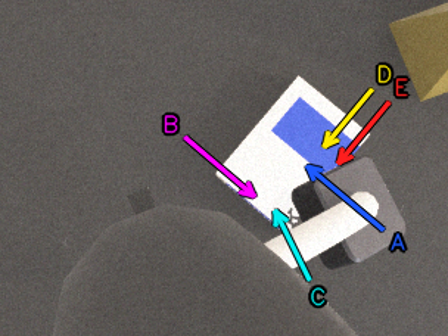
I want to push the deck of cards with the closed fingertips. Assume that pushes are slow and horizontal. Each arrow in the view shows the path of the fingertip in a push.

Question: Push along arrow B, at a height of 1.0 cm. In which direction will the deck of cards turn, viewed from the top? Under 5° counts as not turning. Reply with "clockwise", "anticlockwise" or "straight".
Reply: anticlockwise
